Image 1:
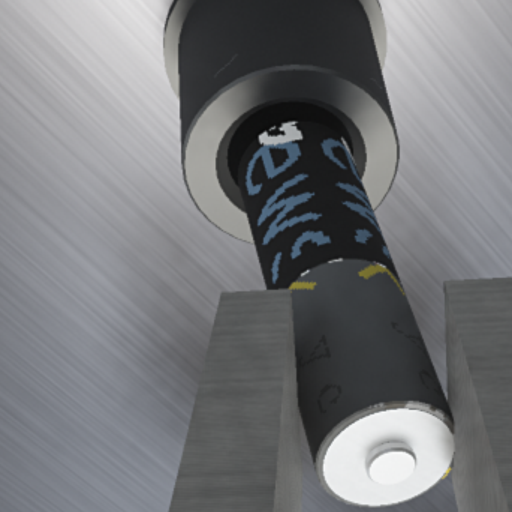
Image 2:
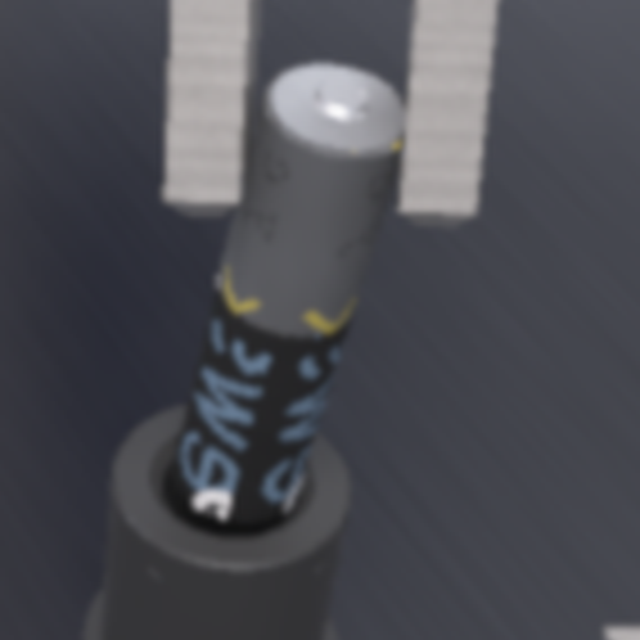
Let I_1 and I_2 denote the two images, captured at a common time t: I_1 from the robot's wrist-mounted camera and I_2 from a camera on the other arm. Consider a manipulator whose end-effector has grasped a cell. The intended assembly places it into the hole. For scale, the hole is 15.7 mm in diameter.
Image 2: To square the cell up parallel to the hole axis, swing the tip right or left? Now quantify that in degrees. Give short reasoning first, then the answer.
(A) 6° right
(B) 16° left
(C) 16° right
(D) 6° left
Tip at (235, 477)
50 mm back along its center line: (339, 107)
If it were straight, that would be at (285, 97)
The difference has a component of 54.5 px right
At about 10.67 px/mm, that's 54.5 / 10.67 = 5.1 mm
Its tail end leans asin(5.1 / 50) = 6° that way, so its tip points left
Answer: A
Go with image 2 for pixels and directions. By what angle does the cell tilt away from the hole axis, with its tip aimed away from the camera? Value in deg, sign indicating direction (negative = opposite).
0
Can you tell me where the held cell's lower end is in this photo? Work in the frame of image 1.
(294, 169)
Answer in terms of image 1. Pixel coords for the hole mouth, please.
(291, 162)
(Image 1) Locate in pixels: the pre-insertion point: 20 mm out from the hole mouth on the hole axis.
(305, 262)
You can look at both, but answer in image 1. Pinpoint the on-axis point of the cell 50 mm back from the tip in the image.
(389, 458)
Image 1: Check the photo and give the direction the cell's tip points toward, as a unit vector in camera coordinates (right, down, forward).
[-0.16, -0.63, 0.76]
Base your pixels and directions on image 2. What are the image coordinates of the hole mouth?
(231, 479)
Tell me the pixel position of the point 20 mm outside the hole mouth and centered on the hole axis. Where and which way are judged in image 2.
(249, 343)
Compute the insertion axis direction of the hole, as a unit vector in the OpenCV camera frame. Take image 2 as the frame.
[-0.02, 0.64, 0.77]
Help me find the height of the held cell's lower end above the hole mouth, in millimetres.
0.8 mm
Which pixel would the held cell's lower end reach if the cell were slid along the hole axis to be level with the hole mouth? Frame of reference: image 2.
(234, 482)
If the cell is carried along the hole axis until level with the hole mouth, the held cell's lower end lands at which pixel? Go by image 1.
(294, 165)
